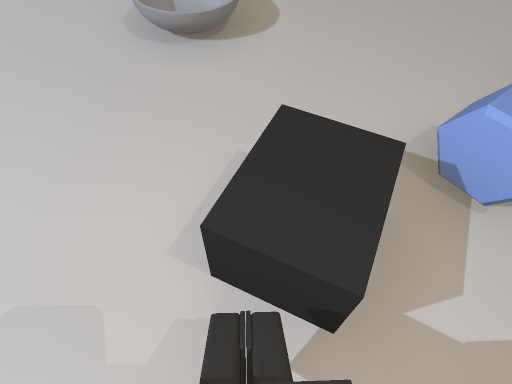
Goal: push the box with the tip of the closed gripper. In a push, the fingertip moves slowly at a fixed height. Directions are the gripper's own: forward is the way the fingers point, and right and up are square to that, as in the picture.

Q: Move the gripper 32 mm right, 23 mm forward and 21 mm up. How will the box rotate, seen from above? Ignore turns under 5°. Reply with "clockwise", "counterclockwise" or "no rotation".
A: counterclockwise
